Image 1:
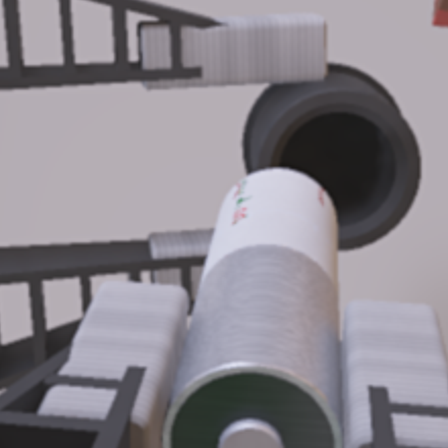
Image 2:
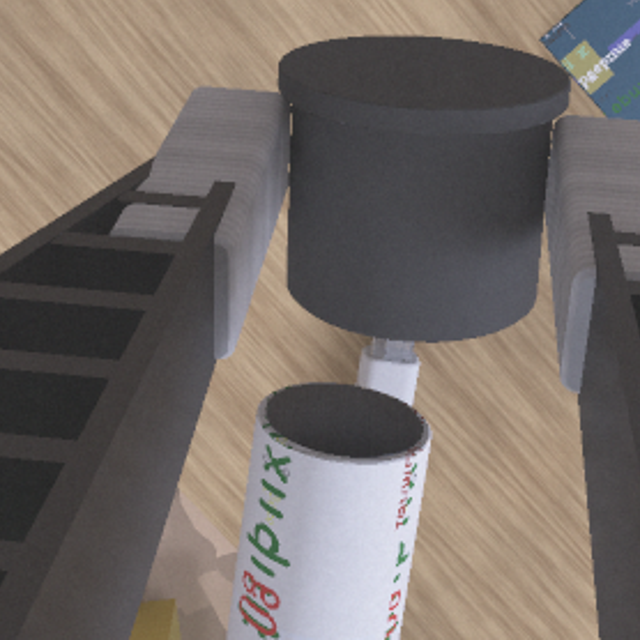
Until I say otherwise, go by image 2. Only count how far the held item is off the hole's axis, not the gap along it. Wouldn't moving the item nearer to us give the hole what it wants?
No
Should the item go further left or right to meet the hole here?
right
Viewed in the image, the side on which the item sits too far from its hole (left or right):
Left
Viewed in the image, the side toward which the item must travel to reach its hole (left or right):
Right
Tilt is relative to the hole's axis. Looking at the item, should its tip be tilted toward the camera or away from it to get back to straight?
toward
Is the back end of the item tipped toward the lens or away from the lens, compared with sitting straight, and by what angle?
Toward the lens, 5°
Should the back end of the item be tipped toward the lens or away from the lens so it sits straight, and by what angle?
Away from the lens, 5°
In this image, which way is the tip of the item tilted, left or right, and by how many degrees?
Right, 5 degrees
